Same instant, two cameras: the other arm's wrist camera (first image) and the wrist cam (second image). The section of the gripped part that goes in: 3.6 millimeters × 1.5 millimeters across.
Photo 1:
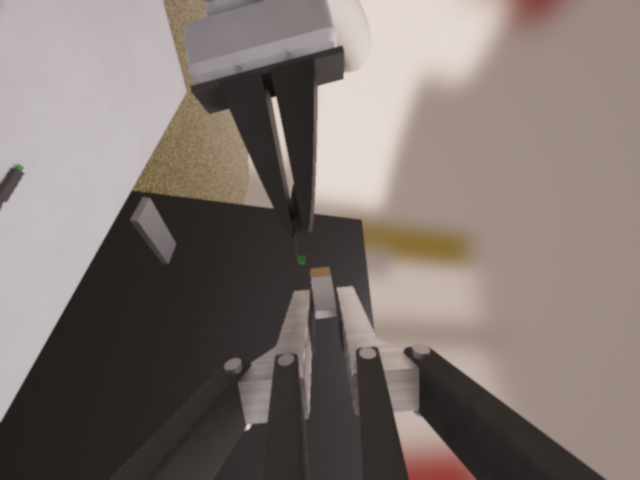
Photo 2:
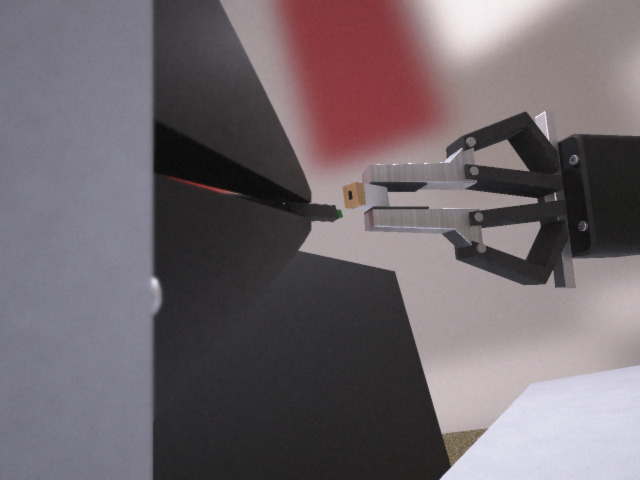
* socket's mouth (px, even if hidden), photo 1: [319, 272]
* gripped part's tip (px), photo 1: [302, 263]
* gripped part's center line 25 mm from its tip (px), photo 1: [299, 231]
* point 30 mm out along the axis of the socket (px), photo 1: [314, 232]
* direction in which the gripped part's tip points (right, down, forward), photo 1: [0.12, 0.73, -0.67]
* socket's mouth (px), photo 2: [350, 195]
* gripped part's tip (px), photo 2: [340, 214]
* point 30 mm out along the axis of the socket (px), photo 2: [301, 189]
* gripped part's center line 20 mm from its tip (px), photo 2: [307, 211]
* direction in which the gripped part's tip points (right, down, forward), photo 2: [0.71, 0.00, 0.71]
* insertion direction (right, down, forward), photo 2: [0.71, 0.00, 0.71]
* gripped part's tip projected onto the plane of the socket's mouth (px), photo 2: [352, 214]
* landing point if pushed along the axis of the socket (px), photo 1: [303, 274]

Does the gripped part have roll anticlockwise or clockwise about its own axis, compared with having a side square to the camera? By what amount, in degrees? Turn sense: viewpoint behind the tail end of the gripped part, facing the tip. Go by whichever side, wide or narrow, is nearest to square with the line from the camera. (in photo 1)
Can't tell exactly from this view: probably between 12° clockwise and 49° anticlockwise. A closer look or another angle would help.

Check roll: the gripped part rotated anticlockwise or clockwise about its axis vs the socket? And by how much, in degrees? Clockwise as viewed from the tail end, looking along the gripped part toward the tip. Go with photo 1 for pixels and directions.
Unclear from this view: probably between 19° clockwise and 18° anticlockwise. A closer look or another angle would help.

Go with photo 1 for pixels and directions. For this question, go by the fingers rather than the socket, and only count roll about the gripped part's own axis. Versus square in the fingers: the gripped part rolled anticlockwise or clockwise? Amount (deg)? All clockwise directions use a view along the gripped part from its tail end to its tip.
Can't tell exactly from this view: somewhere between 3° anticlockwise and 40° anticlockwise. A closer look or another angle would help.

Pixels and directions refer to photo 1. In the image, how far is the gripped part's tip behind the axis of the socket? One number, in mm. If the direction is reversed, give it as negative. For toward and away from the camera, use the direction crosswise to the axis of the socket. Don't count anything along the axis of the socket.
0.2
